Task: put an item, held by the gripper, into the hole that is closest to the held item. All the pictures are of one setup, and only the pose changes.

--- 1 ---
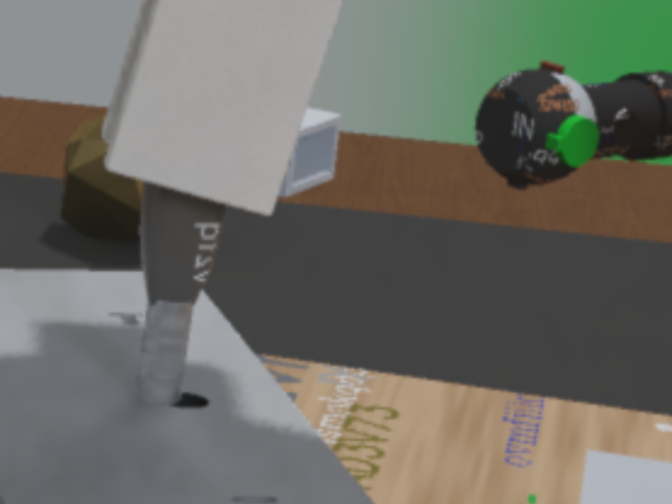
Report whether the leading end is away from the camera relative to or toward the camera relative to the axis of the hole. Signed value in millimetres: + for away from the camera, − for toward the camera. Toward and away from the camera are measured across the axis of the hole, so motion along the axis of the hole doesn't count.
0
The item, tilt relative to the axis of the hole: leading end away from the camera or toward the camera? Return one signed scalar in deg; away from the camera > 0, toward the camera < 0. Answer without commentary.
0.6
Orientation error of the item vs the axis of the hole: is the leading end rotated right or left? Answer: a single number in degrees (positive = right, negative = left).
-2.1
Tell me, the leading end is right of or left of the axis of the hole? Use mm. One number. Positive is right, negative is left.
-4
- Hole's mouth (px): (185, 400)

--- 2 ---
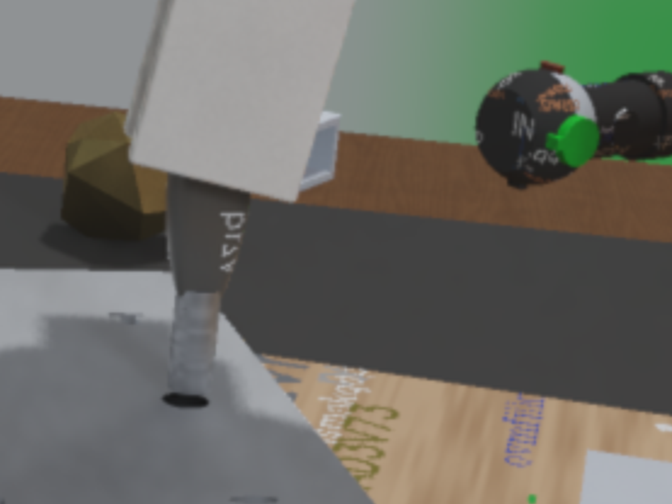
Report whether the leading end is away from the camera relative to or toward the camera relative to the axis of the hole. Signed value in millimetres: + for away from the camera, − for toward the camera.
2
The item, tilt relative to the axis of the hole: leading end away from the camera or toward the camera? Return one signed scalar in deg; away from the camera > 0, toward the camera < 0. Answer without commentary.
0.2
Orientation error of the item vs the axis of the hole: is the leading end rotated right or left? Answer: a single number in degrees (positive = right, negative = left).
0.0
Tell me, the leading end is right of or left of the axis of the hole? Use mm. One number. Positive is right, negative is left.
0
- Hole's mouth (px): (185, 400)

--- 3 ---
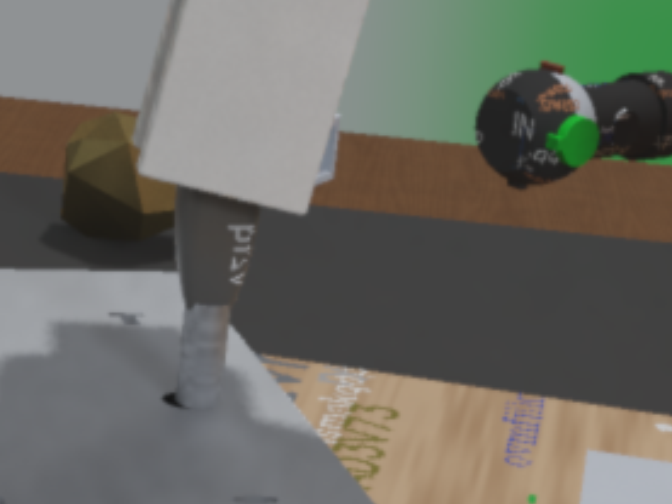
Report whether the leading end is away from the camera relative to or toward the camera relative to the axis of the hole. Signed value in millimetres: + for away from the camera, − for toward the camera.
-1
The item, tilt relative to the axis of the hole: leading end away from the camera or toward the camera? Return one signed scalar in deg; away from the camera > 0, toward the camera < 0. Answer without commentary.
0.0
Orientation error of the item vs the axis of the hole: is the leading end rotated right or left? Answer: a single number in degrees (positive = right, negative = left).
0.0
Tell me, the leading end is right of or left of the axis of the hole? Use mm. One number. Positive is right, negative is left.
2
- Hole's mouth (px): (185, 400)
